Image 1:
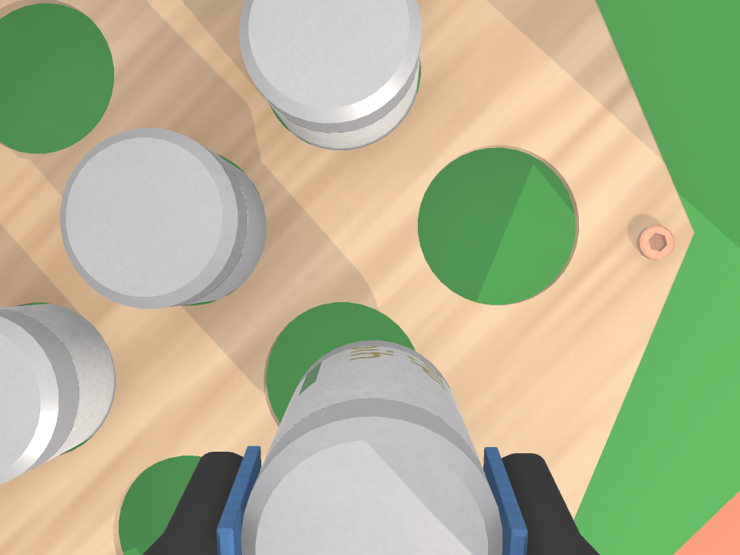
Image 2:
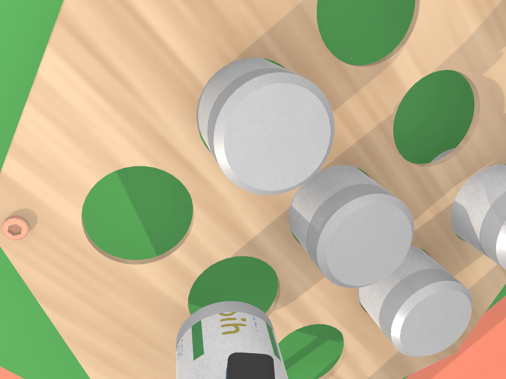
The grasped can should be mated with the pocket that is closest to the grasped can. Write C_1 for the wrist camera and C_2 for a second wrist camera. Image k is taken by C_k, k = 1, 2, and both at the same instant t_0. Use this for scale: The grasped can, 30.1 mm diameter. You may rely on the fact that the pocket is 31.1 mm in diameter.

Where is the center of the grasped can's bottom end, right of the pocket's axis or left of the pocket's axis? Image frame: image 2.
left
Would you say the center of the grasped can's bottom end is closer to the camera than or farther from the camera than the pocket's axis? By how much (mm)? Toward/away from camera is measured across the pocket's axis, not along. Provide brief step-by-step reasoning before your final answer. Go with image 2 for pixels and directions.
Leading end at [225, 336], pocket at [235, 297]
Gap along the axis ≈ 10.4 mm
Pushed straight in, it lands at [218, 314]
Its miss has a component of 10.3 px farther from the camera
Scale that way ≈ 2.4 px/mm
Offset = 10.3 / 2.4 = 4.3 mm
=> 4.3 mm farther
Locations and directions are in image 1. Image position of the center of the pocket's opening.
[342, 381]
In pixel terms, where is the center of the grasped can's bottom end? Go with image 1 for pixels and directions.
[373, 419]
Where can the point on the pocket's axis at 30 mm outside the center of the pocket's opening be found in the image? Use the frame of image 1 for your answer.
[325, 413]
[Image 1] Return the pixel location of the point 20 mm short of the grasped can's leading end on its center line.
[372, 462]
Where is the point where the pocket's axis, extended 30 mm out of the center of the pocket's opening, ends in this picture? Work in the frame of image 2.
[261, 363]
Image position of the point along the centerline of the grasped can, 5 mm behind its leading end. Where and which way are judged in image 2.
[226, 347]
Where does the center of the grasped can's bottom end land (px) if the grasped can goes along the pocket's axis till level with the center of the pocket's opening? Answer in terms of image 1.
[375, 408]
